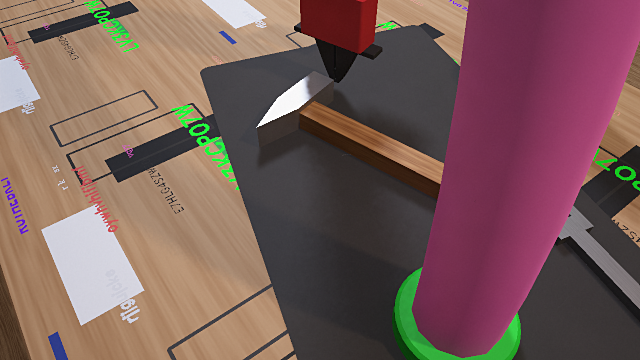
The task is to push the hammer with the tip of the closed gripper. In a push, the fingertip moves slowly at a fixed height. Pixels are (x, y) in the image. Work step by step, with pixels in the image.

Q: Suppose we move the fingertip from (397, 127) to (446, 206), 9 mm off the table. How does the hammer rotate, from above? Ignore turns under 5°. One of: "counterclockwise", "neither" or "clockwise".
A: Center of mass: (308, 110)
Looking along the push, its line passes 83 mm left of the center of mass.
Pushing on the left turns it clockwise.
Answer: clockwise
